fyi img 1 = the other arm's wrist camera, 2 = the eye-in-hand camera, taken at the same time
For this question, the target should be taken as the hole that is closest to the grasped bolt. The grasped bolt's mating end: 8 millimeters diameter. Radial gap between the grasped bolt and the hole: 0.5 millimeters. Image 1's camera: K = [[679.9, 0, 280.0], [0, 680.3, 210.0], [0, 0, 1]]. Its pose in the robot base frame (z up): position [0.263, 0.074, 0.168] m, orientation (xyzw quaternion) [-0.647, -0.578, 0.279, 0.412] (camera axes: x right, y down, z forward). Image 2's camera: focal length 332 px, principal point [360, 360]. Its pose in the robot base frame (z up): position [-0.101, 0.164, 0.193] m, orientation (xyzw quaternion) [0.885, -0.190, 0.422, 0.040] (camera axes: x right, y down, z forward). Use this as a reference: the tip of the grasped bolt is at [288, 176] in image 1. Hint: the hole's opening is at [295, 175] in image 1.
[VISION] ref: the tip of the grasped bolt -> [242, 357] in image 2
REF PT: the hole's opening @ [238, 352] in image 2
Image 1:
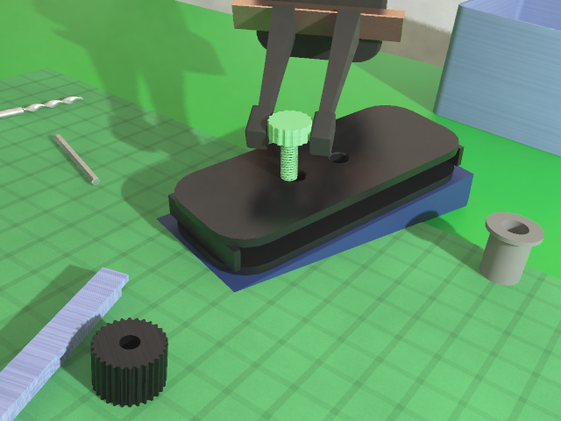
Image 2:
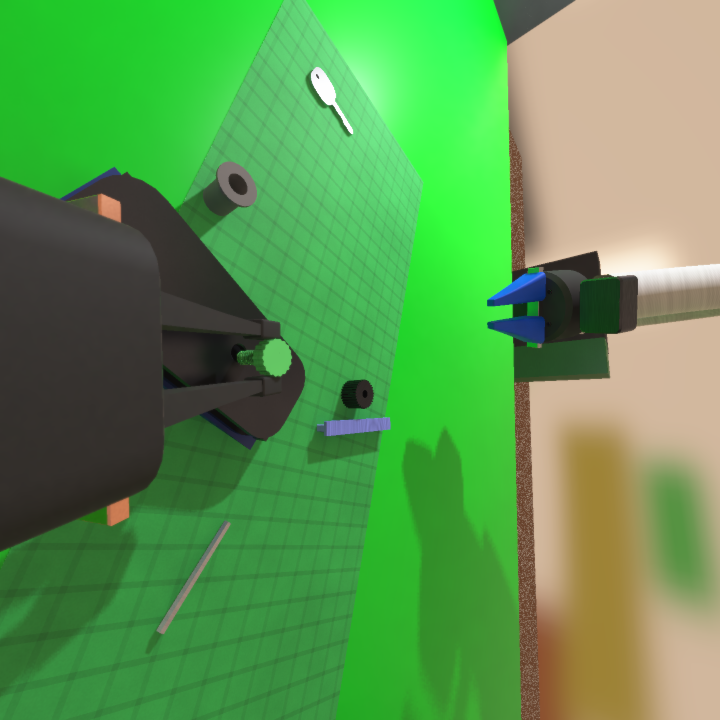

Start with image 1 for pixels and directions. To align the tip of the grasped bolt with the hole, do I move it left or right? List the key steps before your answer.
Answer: Leading end at [288, 176], hole at [295, 175]
Gap along the axis ≈ 0.2 mm
Pushed straight in, it lands at [288, 177]
Its miss has a component of 6.8 px left
Scale that way ≈ 2.2 px/mm
Offset = 6.8 / 2.2 = 3.1 mm
Final answer: Right

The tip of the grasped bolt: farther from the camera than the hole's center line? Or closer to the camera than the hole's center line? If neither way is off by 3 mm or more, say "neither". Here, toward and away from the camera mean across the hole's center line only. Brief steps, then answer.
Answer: Image 1: leading end at [288, 176], hole at [295, 175]
Image 2: leading end at [242, 357], hole at [238, 352]
Let g be the gap along the axis, d the offset away from image 1's camera, and s the offset to the right in image 1
s ≈ -3.1 mm
In image 1 it looks -0.8 mm out along the axis: 0.85 g + 0.53 d = -0.8
In image 2 it looks 1.8 mm out along the axis: 0.58 g - 0.81 d - 0.1 s = 1.8
Solving: g = 0.1 mm, d = -1.7 mm
Final answer: neither
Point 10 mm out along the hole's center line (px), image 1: [296, 156]
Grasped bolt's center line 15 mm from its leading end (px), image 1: [289, 147]
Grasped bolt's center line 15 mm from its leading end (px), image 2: [260, 357]
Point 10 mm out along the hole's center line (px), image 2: [250, 352]
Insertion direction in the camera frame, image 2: [-0.83, 0.01, 0.56]
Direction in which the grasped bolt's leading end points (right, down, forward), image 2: [-0.82, 0.00, 0.57]
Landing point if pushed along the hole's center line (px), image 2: [242, 357]
